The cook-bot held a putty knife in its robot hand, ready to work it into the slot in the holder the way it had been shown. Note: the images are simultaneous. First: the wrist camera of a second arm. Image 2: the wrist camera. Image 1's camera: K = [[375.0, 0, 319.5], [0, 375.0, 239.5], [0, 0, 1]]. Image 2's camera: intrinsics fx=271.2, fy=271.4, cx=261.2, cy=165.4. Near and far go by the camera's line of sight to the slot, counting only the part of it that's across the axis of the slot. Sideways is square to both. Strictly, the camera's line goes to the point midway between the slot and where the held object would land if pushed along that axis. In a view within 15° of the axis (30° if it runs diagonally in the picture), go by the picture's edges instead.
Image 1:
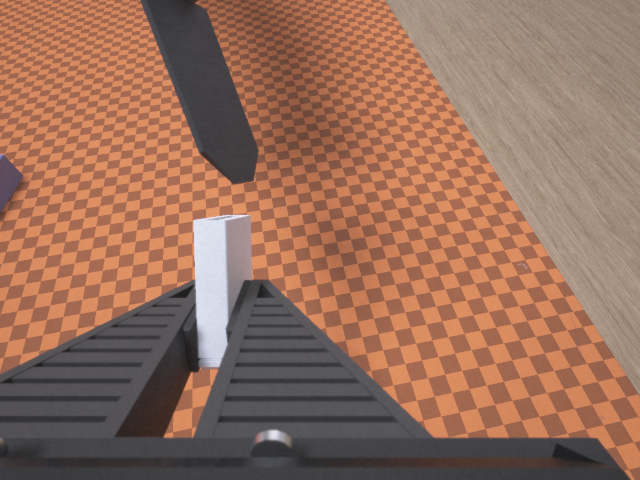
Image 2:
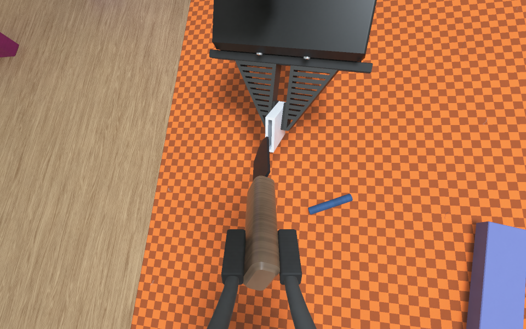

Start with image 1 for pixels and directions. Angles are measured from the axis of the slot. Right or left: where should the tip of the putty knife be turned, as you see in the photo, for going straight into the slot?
left
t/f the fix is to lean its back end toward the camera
true
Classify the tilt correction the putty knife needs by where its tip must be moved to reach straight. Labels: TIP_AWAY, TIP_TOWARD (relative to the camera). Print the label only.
TIP_AWAY
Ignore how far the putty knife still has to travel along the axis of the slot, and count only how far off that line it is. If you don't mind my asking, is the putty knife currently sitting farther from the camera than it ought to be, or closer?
farther
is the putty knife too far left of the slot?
no
